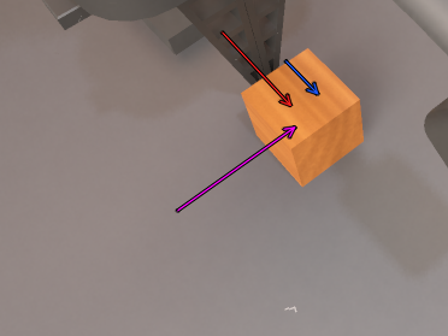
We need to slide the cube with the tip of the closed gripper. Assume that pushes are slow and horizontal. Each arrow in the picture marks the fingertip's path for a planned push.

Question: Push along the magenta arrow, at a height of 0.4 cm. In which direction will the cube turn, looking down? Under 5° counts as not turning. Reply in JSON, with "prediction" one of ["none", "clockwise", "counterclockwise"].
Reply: {"prediction": "clockwise"}
